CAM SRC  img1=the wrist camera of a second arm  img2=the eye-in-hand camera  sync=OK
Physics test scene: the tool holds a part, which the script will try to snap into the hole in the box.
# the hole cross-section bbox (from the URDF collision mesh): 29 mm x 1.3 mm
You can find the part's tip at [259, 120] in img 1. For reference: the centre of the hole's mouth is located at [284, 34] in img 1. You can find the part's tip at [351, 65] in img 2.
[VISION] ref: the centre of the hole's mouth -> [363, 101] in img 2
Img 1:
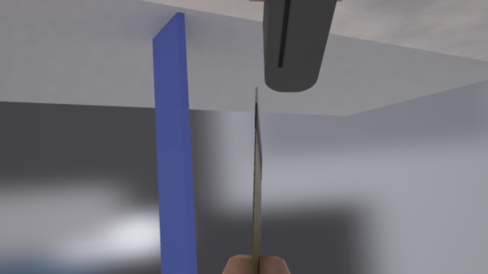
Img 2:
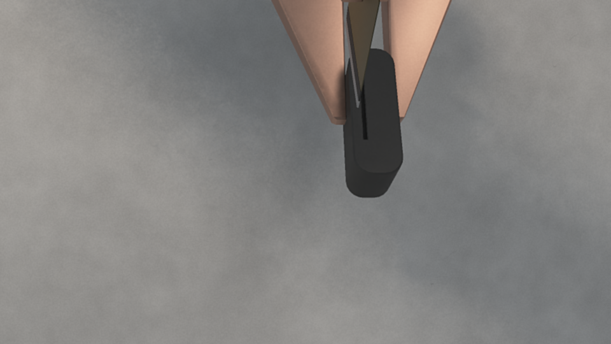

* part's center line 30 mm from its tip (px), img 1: [257, 240]
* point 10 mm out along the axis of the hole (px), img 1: [286, 61]
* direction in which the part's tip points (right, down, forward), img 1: [0.04, -0.87, 0.48]
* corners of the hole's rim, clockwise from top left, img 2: [359, 66], [362, 66], [367, 139], [363, 139]
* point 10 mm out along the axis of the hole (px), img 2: [367, 86]
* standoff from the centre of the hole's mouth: 26.8 mm
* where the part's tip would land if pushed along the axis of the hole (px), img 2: [342, 107]
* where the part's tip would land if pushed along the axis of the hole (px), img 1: [257, 40]
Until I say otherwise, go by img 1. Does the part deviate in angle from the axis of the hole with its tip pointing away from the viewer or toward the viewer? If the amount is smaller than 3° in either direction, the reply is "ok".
ok
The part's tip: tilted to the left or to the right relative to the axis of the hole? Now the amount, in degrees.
right, 2°
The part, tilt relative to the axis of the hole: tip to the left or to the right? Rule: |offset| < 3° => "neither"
neither
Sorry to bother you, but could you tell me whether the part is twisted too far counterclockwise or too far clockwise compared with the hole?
Counterclockwise
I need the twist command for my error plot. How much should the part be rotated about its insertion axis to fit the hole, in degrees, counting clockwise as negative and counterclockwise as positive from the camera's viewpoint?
-4°
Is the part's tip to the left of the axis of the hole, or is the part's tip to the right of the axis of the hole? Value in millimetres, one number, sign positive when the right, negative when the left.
-7.5
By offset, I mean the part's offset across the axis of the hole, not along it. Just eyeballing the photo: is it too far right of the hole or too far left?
It's too far left.
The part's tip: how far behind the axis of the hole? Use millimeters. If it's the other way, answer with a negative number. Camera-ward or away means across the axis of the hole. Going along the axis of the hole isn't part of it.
1.9
